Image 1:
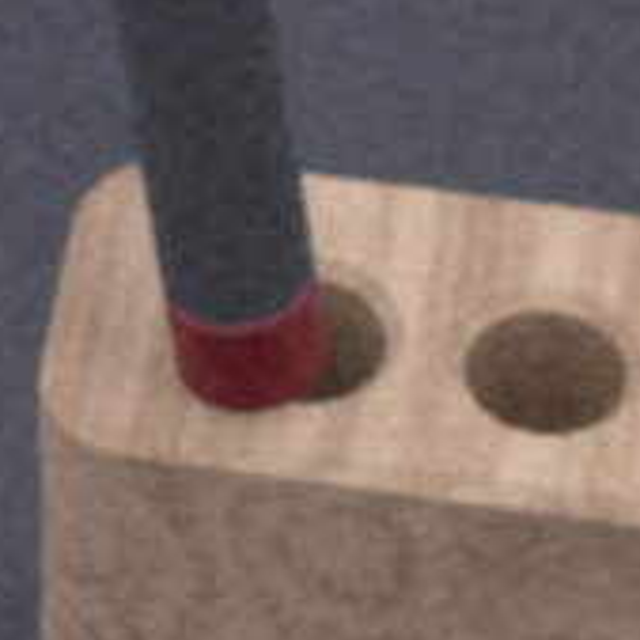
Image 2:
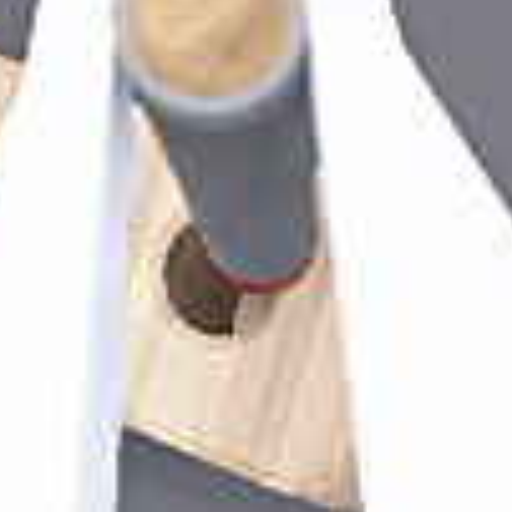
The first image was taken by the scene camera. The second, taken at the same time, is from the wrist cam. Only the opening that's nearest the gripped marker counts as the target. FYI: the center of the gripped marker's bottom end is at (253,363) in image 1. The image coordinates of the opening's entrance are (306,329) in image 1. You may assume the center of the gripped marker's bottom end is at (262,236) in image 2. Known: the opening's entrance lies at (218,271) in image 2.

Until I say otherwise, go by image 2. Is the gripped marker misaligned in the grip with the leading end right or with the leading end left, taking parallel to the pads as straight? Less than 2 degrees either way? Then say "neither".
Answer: neither
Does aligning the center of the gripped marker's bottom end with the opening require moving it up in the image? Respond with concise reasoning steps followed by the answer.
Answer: Leading end at (262,236), opening at (218,271)
Gap along the axis ≈ 0.8 mm
Pushed straight in, it lands at (263,237)
Its miss has a component of 31.6 px up in the image
Scale that way ≈ 9.77 px/mm
Offset = 31.6 / 9.77 = 3.2 mm
So: No
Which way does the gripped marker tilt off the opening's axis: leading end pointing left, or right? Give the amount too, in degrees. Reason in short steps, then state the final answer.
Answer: Leading end at (262,236)
50 mm back along its center line: (241,149)
If it were straight, that would be at (163,131)
The difference has a component of 76.1 px right
At about 11.89 px/mm, that's 76.1 / 11.89 = 6.4 mm
Its back end leans asin(6.4 / 50) = 7° that way, so its leading end points left
So: Left, 7 degrees
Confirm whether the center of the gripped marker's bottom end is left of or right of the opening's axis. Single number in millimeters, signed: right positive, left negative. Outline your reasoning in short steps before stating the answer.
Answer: Leading end at (262,236), opening at (218,271)
Gap along the axis ≈ 0.8 mm
Pushed straight in, it lands at (263,237)
Its miss has a component of 46.4 px right
Scale that way ≈ 9.14 px/mm
Offset = 46.4 / 9.14 = 5.1 mm
So: 5.1
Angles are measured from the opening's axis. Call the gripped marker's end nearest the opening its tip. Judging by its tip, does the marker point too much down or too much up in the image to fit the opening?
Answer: up
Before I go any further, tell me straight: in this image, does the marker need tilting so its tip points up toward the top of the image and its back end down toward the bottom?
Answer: No
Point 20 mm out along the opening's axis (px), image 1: (314,155)
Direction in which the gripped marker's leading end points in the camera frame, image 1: [0.15, 0.72, 0.68]
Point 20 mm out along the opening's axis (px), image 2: (180,238)
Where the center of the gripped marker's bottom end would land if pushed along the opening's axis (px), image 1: (253,370)
